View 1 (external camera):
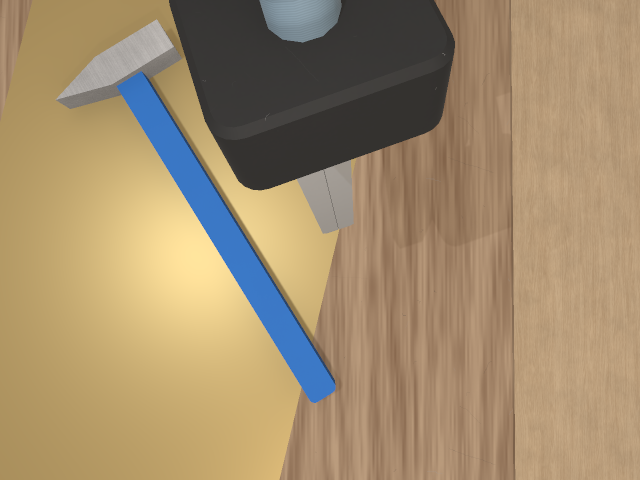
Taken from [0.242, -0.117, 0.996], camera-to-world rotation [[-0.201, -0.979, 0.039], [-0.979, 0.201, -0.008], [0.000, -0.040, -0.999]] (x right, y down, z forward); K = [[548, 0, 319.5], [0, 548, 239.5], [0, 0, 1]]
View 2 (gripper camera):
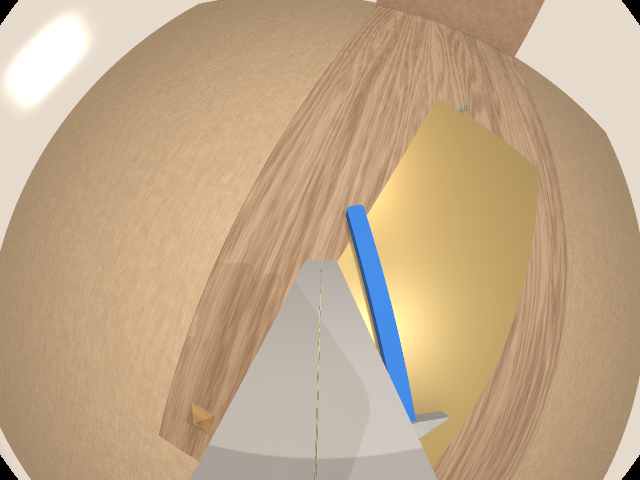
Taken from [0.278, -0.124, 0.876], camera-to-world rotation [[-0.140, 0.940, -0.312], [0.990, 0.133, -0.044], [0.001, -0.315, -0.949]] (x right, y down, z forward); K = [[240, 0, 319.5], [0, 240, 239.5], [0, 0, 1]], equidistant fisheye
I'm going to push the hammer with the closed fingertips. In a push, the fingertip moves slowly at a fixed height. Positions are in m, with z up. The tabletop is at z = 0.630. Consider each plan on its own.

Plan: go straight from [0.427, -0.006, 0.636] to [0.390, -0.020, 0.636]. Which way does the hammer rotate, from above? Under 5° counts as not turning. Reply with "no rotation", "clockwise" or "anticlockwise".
no rotation

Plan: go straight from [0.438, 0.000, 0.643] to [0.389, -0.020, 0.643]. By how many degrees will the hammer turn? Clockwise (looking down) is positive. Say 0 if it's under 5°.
0
